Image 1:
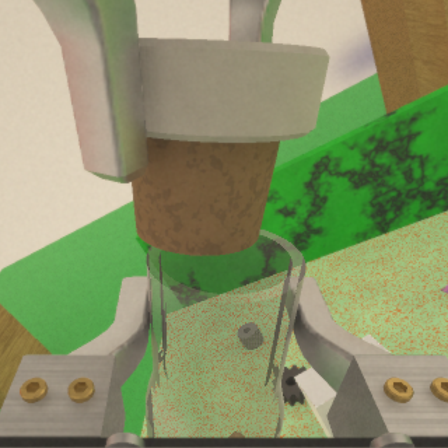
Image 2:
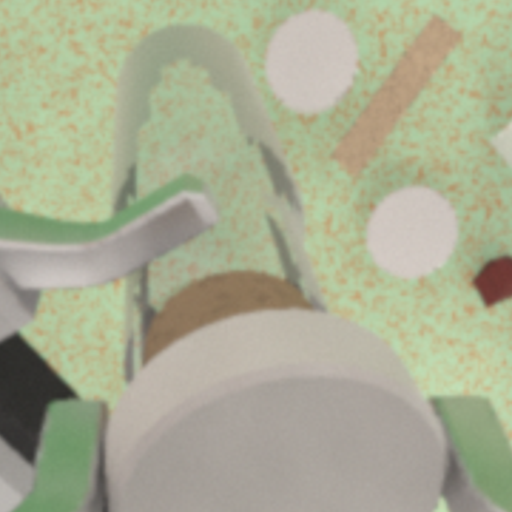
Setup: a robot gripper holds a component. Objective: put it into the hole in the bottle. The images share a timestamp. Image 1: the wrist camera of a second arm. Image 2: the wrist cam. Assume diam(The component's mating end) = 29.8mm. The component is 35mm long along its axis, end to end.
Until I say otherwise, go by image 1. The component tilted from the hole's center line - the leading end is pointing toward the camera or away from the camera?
Toward
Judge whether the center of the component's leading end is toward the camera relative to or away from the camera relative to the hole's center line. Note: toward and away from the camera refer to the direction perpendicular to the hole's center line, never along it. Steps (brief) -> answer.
Image 1: leading end at x=197, y=229, hole at x=224, y=256
Image 2: leading end at x=232, y=351, hole at x=232, y=368
Let g be the gap along the axis, d the offset away from image 1's camera, and s the offset to the right in image 1
s ≈ -6.5 mm
In image 1 it looks 5.7 mm out along the axis: 0.87 g + 0.49 d + 0.02 s = 5.7
In image 2 it looks 0.5 mm across the axis (right is positive): 0.96 d + 0.29 s = 0.5
Solving: g = 5.3 mm, d = 2.5 mm
So: Away
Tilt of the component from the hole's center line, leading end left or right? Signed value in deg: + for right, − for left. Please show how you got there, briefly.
Leading end at x=197, y=229
30 mm back along its center line: x=206, y=75
If it were straight, that would be at x=201, y=76
The difference has a component of 4.9 px right
At about 5.49 px/mm, that's 4.9 / 5.49 = 0.9 mm
Its back end leans asin(0.9 / 30) = 2° that way, so its leading end points left
So: -2
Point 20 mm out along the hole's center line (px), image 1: x=231, y=167
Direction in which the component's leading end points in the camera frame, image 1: [-0.04, 0.85, 0.52]
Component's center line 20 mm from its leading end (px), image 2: x=258, y=434
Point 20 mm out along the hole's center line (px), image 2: x=246, y=447
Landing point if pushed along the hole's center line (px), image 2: x=229, y=332
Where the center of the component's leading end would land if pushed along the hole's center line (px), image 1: x=196, y=249
